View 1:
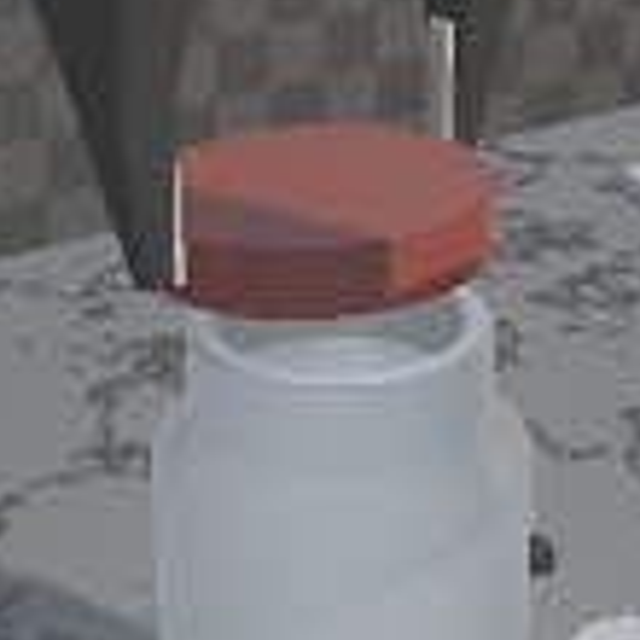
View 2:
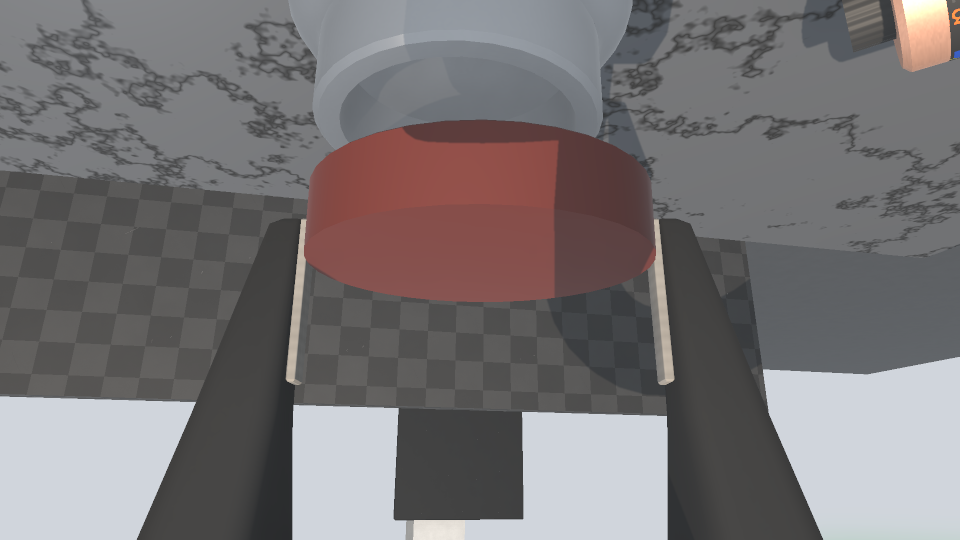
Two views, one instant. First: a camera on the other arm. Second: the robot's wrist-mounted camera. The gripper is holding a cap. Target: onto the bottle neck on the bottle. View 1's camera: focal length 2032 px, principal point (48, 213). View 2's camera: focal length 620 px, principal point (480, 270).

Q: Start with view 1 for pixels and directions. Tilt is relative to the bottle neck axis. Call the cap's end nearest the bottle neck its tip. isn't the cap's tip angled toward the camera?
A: yes
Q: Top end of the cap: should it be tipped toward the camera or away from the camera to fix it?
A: toward
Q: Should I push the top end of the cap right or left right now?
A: Right
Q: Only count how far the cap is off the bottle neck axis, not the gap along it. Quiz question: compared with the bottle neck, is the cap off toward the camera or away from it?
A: Toward it
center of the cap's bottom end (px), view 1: (313, 249)
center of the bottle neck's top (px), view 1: (338, 316)
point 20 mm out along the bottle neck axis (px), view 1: (337, 202)
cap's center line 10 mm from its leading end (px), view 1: (310, 190)
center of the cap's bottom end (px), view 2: (480, 200)
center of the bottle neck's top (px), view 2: (458, 131)
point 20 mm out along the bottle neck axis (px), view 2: (456, 237)
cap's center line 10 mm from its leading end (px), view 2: (479, 256)
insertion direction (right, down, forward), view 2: [0.01, -0.95, 0.32]
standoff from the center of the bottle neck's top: 12.6 mm
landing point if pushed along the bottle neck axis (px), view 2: (480, 136)
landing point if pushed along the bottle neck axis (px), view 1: (314, 320)
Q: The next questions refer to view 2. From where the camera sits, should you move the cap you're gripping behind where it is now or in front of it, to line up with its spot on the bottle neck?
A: In front
